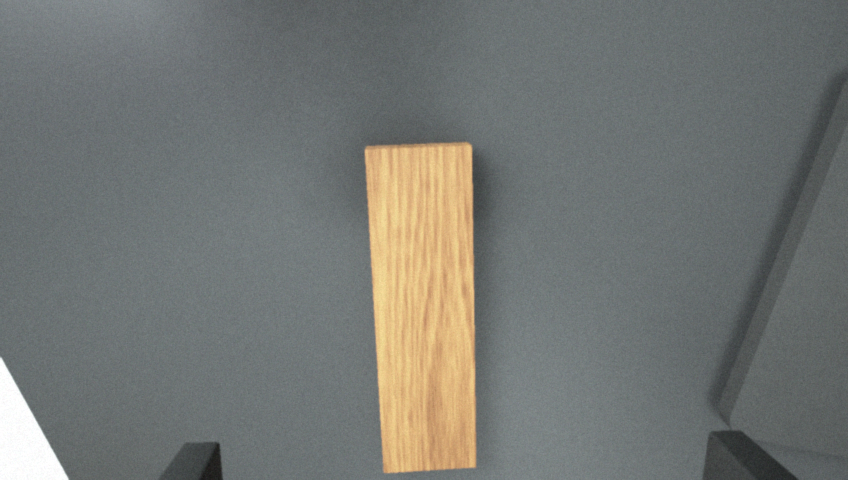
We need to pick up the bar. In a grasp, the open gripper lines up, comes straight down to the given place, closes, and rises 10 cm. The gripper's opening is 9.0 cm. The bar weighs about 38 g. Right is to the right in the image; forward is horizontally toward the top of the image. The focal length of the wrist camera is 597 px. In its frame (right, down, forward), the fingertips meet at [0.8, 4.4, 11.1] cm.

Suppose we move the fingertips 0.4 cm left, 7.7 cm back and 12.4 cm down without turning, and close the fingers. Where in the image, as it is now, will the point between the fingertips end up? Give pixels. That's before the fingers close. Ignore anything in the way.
[418, 449]

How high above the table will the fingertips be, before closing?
0.5 cm

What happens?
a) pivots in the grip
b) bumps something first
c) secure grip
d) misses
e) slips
c

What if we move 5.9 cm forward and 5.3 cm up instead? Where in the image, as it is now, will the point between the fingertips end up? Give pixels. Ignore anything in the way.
[572, 236]

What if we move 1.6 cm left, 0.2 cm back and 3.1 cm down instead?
[382, 402]

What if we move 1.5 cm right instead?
[550, 472]
